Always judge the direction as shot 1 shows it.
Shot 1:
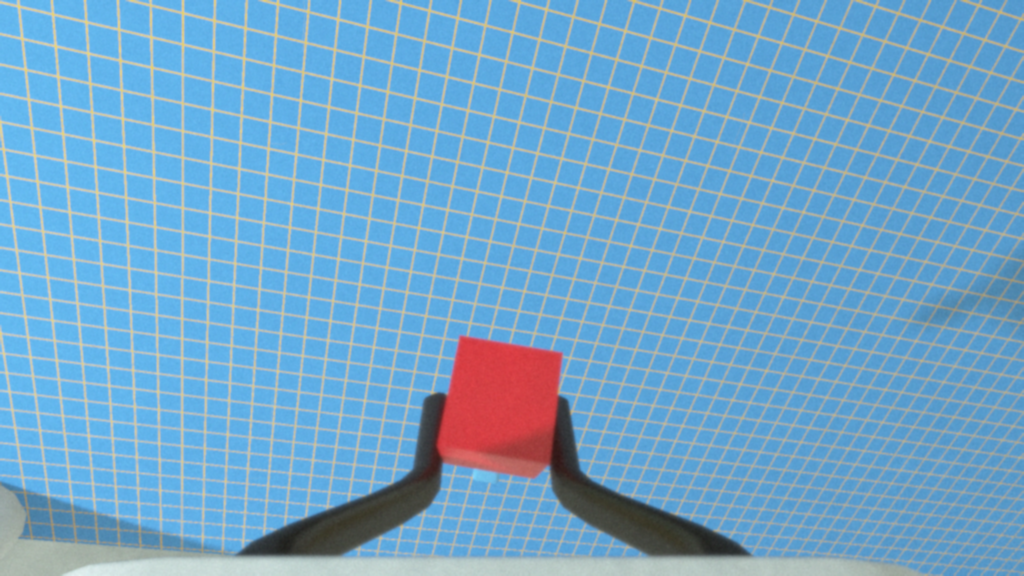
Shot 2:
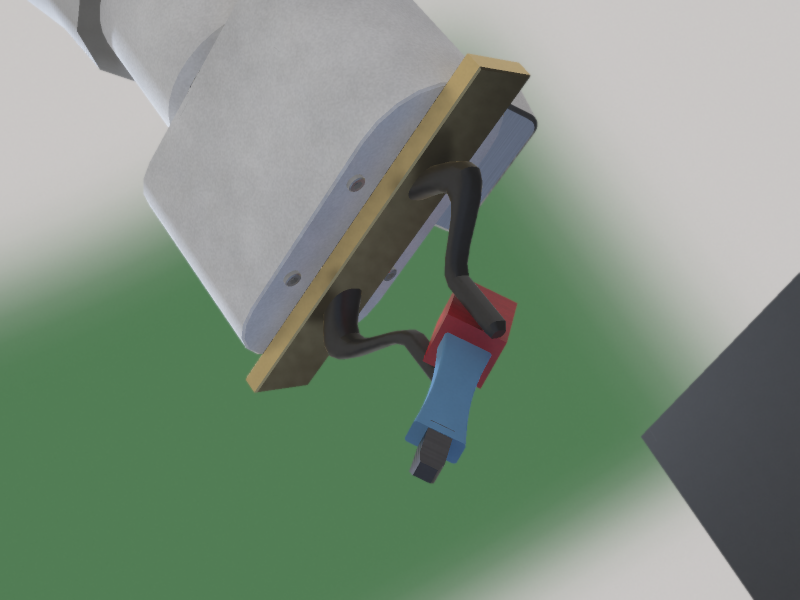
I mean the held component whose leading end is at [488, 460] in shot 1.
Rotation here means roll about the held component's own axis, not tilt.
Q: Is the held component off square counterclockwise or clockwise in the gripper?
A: Clockwise
